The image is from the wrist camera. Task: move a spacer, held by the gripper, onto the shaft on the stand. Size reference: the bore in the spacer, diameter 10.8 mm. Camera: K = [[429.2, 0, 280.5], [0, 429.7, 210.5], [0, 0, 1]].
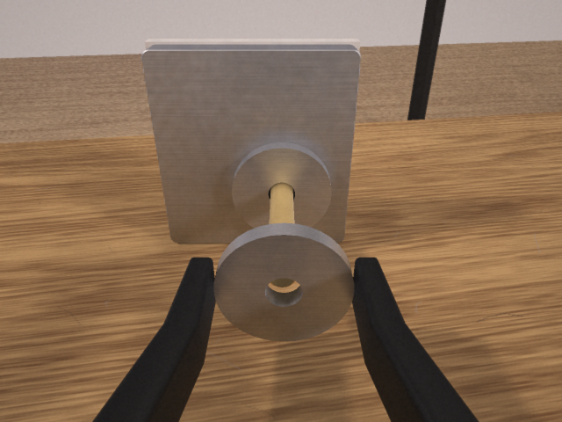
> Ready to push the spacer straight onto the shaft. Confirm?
Yes. It's lined up and straight, so push it straight on.

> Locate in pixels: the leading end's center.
(283, 278)

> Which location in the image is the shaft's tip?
(282, 277)

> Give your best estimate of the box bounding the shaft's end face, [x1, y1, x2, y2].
[269, 267, 294, 287]

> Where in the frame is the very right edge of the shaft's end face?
(295, 277)

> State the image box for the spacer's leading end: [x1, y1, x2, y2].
[216, 222, 351, 326]

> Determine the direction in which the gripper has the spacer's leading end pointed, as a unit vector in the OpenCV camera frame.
[0.01, -0.52, 0.85]

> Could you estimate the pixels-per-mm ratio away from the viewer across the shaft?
2.6

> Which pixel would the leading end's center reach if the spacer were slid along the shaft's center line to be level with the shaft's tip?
(283, 276)

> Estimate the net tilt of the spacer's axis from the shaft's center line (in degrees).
0
